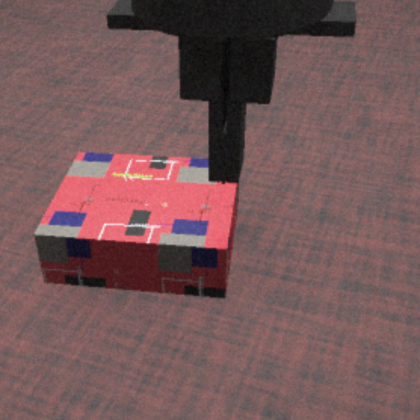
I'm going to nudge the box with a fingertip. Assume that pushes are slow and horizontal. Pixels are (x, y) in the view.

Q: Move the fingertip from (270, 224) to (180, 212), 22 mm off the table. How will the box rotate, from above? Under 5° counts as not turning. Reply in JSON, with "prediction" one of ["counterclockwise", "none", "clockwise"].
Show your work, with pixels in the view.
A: In the view, it goes mostly left.
The center of mass is at (146, 219). Projected to the push's height, it's at (145, 207).
The push's line passes through the center of mass.
Pushing left, through the center of mass, slides it with almost no turn.
Answer: {"prediction": "none"}
